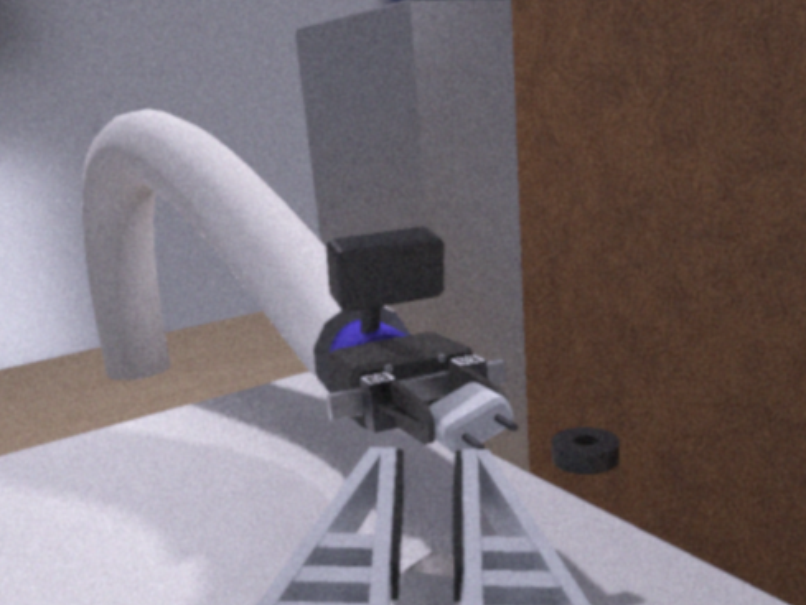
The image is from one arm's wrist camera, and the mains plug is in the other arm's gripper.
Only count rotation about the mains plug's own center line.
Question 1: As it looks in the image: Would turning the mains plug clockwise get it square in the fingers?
Yes
